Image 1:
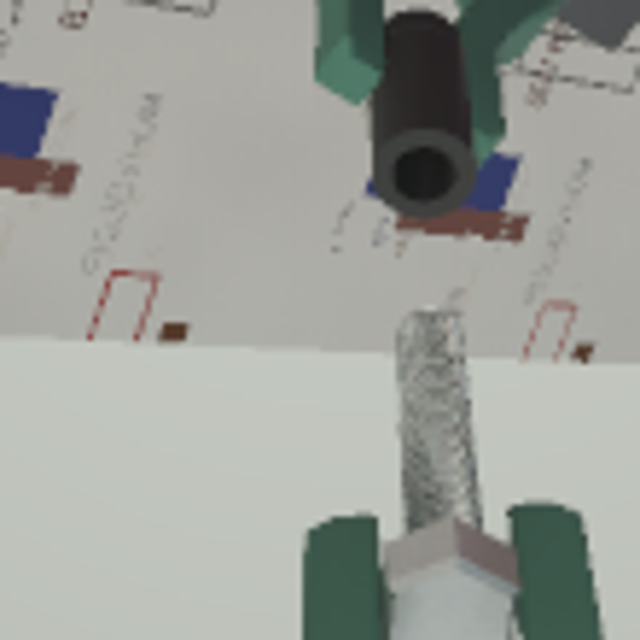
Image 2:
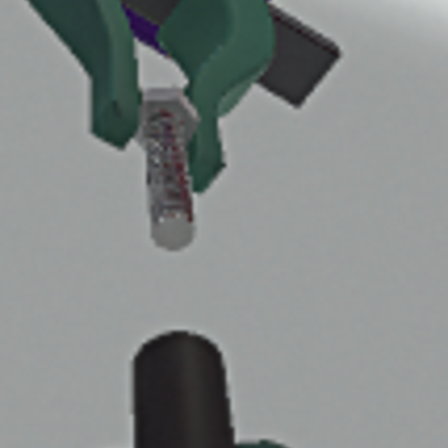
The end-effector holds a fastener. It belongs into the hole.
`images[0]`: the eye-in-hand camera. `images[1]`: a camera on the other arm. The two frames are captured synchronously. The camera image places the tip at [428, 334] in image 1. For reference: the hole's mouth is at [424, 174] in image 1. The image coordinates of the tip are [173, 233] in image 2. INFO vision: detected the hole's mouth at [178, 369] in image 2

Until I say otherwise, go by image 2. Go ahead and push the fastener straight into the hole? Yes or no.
No. Shift the fastener 1.0 mm to the left and 0.7 mm away from the viewer. Then guide it straight in.
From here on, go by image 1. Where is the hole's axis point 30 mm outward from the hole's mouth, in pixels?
[435, 378]
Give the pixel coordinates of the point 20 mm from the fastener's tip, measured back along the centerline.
[441, 502]
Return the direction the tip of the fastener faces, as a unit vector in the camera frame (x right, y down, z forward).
[-0.01, -0.40, 0.92]
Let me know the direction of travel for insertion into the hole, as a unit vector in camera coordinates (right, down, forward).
[0.00, -0.42, 0.91]
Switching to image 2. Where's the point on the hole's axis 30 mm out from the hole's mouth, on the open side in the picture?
[164, 219]
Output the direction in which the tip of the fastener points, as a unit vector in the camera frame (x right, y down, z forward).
[0.02, 0.40, -0.91]
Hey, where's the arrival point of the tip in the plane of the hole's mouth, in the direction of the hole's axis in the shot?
[186, 363]
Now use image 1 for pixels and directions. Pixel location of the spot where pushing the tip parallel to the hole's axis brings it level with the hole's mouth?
[419, 165]
